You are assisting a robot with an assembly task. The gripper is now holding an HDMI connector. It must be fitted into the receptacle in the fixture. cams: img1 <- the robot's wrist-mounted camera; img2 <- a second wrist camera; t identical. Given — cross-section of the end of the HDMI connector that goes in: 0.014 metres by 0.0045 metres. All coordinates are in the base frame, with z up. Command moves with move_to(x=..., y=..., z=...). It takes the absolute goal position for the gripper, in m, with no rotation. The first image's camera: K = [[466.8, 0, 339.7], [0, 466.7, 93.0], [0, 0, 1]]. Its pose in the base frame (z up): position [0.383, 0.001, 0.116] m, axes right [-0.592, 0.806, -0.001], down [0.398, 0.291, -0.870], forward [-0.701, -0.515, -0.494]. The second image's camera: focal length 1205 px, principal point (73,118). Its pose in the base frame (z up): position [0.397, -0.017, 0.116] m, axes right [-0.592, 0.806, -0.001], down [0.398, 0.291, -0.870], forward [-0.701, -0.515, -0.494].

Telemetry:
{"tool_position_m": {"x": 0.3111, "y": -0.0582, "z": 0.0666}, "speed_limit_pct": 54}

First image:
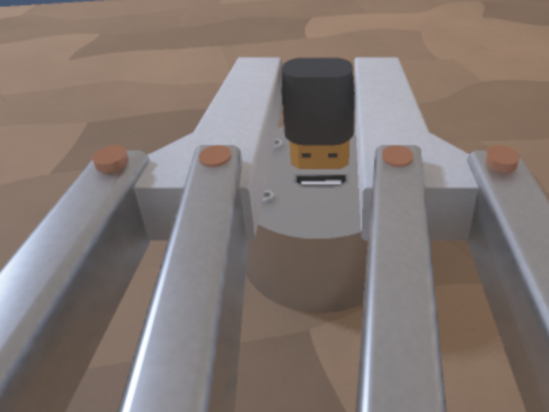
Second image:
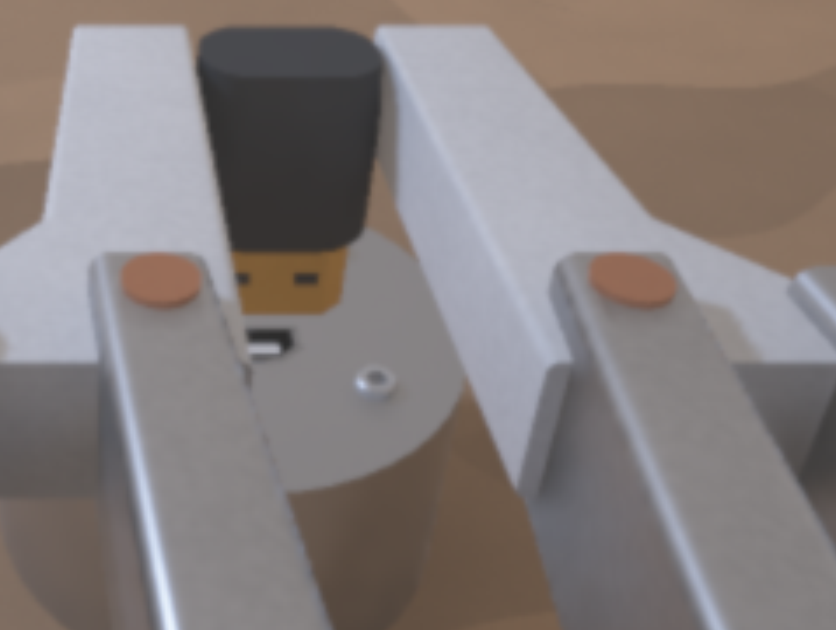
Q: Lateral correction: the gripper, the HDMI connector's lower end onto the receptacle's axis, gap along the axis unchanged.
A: move_to(x=0.3004, y=-0.0669, z=0.0666)

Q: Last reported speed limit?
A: 54%

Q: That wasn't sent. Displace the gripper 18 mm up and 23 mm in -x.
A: move_to(x=0.2881, y=-0.0582, z=0.0846)
